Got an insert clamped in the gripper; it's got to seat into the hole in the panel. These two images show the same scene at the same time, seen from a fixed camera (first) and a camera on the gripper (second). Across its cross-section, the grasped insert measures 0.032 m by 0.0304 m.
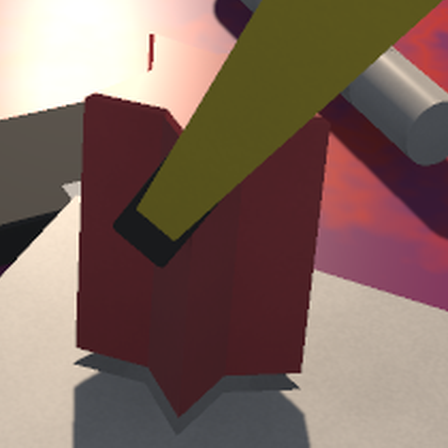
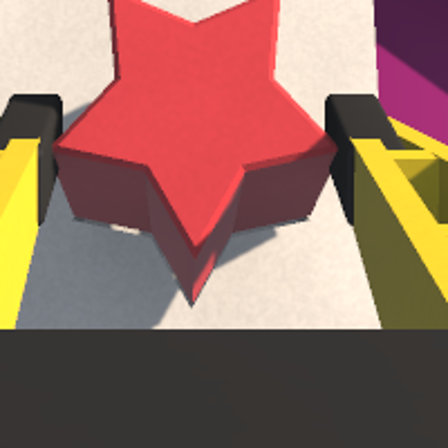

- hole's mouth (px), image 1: (190, 351)
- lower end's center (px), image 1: (191, 339)
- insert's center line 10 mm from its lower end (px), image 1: (195, 283)
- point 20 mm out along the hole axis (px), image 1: (199, 237)
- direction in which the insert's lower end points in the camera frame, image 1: [-0.07, 0.90, 0.42]
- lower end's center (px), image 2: (191, 178)
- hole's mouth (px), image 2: (191, 181)
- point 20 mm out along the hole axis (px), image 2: (192, 150)
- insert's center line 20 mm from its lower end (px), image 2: (192, 146)
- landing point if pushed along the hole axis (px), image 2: (191, 181)
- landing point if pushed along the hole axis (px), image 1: (190, 351)

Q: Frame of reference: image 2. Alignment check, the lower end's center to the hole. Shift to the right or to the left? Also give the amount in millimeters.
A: 0.1 mm left

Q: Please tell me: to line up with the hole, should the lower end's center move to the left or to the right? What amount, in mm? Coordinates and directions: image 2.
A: 0.1 mm left

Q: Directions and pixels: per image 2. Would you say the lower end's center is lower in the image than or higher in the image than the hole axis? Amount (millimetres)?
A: 0.0 mm

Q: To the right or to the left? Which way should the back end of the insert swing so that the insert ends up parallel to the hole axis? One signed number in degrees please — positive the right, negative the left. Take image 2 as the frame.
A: 0

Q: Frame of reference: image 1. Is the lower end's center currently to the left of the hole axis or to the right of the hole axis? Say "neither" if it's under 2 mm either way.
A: neither
